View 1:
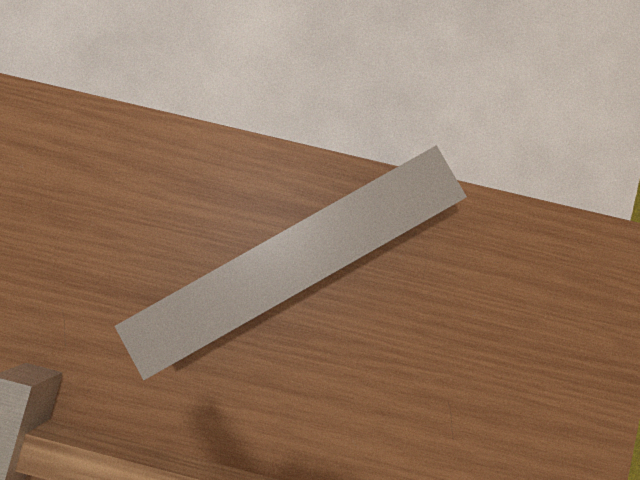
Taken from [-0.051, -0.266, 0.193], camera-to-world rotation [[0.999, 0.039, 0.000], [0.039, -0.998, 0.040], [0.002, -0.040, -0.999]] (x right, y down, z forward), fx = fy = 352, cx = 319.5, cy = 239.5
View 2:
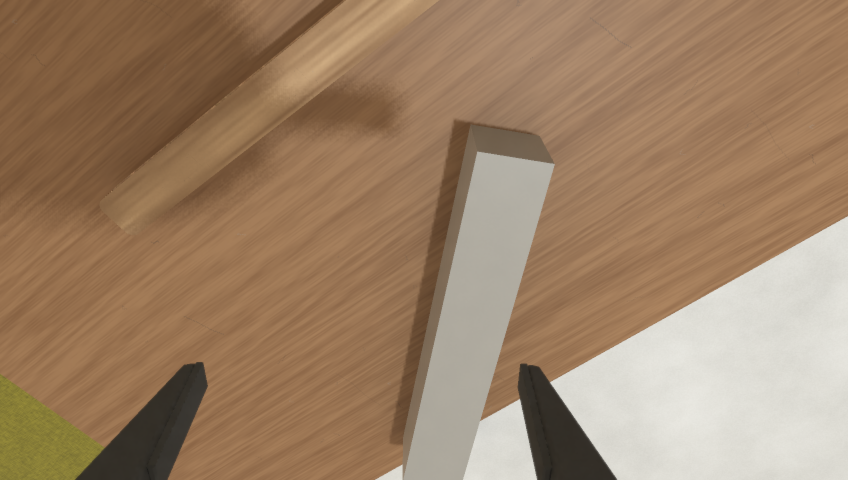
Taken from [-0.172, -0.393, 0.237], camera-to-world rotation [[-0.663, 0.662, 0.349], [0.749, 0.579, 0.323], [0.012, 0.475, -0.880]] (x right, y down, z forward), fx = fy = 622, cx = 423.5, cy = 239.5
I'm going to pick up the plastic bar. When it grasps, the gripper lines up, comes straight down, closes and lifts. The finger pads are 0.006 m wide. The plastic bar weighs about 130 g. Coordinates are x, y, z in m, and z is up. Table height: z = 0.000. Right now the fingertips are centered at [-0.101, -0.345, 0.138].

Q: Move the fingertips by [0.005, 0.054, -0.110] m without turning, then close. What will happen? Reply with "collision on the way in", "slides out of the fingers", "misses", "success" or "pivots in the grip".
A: success

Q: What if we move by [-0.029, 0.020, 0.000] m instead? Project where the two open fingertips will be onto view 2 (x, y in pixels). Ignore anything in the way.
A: [373, 340] and [693, 342]

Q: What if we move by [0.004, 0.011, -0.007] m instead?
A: [250, 387] and [536, 388]

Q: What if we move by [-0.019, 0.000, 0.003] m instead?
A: [253, 327] and [590, 329]

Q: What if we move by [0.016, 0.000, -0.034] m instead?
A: [210, 323] and [455, 325]
